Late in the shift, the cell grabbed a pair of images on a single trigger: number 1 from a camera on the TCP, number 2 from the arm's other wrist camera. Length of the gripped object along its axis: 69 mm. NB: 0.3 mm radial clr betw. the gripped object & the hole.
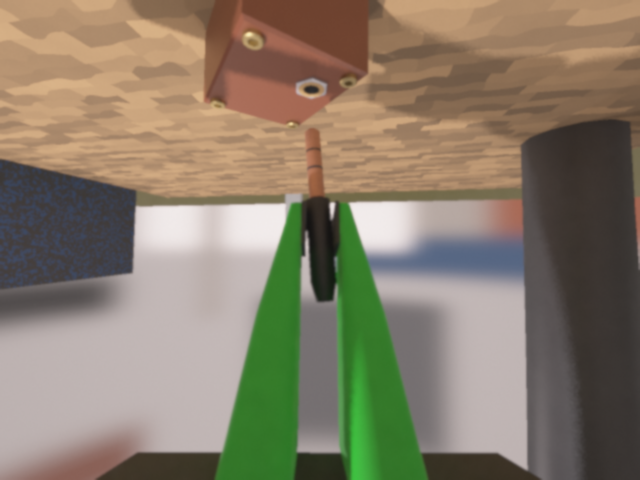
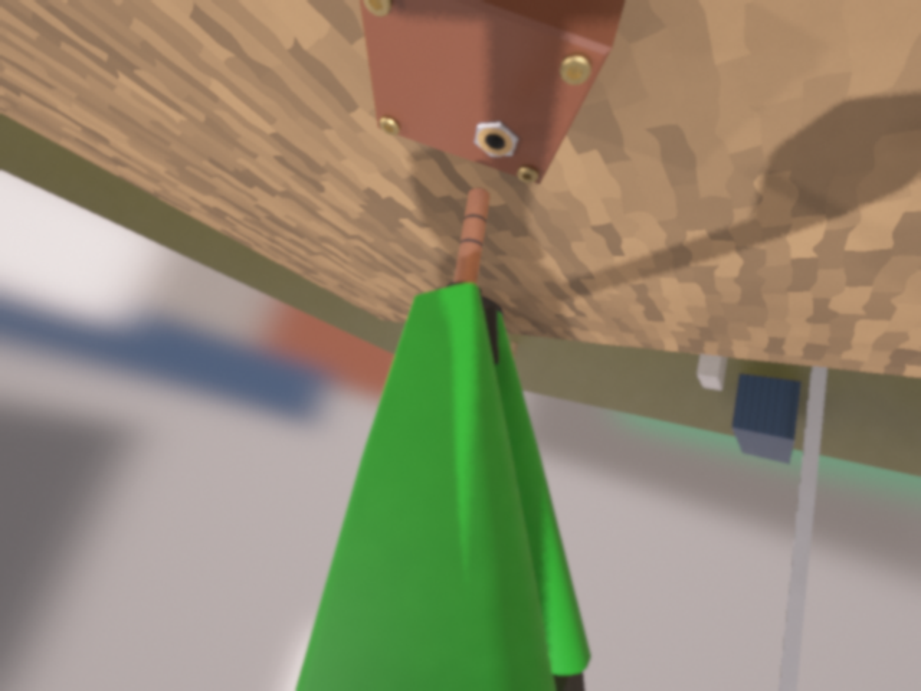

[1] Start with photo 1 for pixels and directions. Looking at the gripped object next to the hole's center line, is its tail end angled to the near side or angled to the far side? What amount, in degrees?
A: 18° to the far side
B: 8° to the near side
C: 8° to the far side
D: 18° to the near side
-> B

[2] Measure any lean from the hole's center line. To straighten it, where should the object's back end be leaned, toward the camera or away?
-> It should be leaned away from the camera.

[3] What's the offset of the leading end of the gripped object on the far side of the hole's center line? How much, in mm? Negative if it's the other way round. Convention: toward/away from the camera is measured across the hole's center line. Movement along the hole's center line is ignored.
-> -1

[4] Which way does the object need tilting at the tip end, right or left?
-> Right

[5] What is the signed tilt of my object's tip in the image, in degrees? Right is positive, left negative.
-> -5°
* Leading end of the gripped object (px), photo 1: (312, 130)
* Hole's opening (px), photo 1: (311, 89)
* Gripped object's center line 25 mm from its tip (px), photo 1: (316, 188)
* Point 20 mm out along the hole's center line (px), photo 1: (310, 136)
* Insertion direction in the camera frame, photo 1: [0.01, -1.00, 0.05]
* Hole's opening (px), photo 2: (495, 141)
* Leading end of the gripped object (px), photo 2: (479, 192)
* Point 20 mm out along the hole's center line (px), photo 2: (475, 197)
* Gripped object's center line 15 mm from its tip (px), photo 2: (472, 239)
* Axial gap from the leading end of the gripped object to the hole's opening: 18 mm
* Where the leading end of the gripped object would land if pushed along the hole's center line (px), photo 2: (497, 142)
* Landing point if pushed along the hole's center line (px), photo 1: (312, 89)

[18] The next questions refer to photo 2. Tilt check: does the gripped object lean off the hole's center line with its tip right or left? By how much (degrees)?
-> 9° left

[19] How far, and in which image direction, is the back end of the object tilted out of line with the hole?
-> 9° to the right
